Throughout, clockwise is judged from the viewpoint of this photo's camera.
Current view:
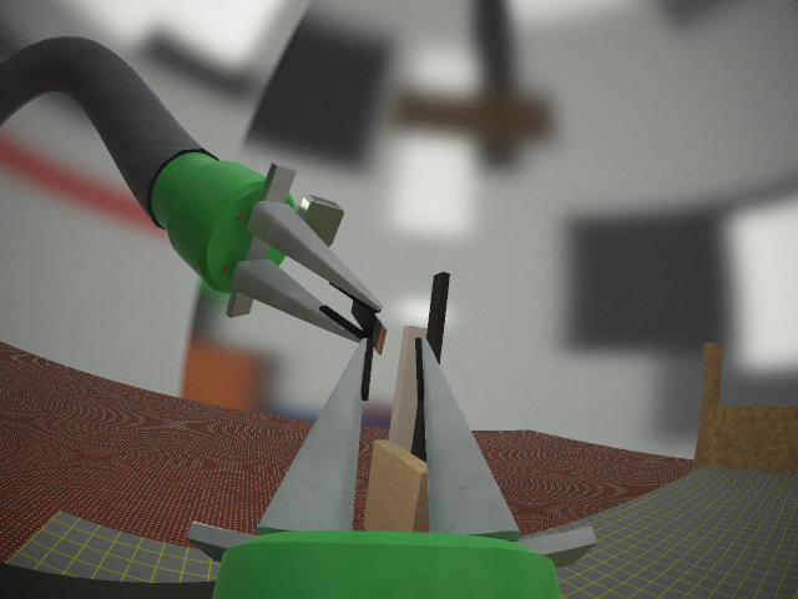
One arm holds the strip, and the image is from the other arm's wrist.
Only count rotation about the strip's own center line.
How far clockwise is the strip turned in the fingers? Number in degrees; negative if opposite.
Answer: -12
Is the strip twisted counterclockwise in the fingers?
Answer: Yes
